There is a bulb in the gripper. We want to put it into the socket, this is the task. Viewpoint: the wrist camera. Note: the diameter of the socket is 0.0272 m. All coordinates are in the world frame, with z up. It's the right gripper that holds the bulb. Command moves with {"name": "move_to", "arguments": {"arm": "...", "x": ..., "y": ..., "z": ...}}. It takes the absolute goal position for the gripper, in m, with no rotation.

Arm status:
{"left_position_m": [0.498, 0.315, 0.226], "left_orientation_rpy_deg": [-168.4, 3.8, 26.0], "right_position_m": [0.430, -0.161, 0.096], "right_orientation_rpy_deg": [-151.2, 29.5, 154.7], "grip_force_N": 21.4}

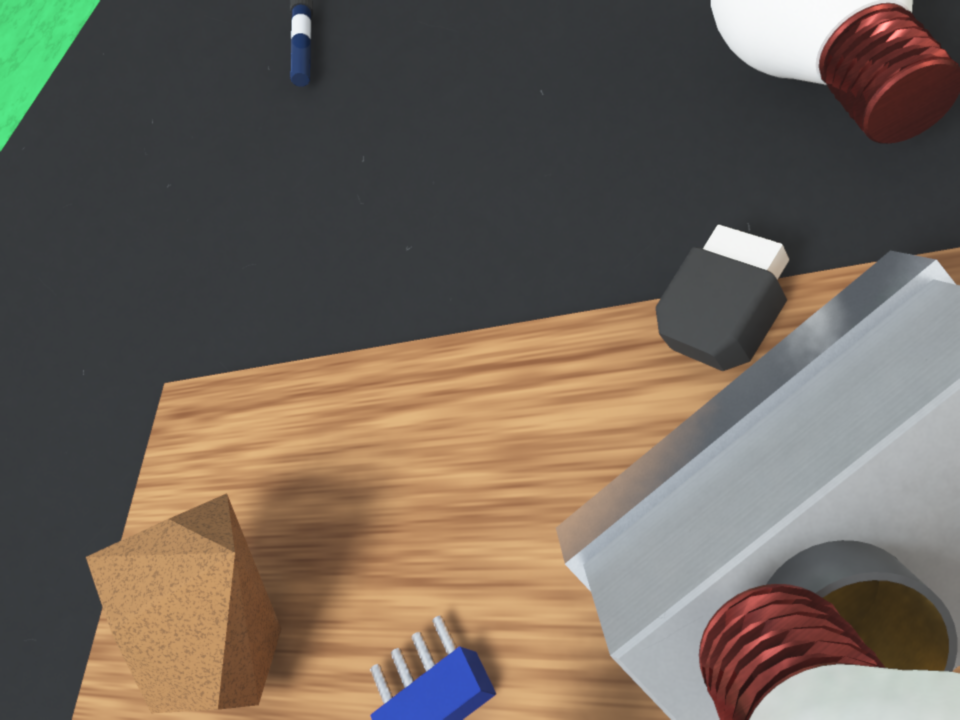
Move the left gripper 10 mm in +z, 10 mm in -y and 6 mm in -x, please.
{"name": "move_to", "arguments": {"arm": "left", "x": 0.492, "y": 0.305, "z": 0.236}}
